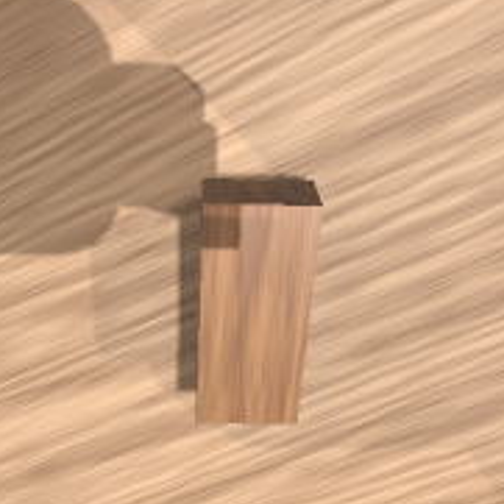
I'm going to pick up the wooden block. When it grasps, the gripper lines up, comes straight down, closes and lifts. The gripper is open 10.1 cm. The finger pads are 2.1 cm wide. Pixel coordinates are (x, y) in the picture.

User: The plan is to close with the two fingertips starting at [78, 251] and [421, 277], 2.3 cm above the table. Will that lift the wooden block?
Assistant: No.
